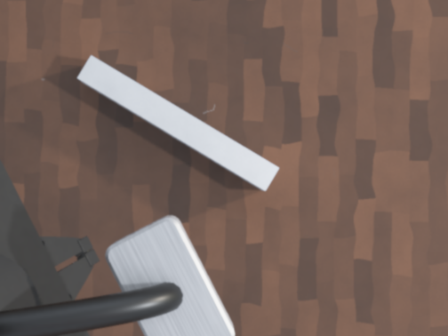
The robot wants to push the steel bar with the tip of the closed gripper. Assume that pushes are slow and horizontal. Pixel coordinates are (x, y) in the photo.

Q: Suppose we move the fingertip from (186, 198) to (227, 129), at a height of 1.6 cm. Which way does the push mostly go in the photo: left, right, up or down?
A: up

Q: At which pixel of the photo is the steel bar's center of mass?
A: (178, 124)

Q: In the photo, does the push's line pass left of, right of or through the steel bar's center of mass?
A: Right of it

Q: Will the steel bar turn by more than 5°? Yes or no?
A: Yes
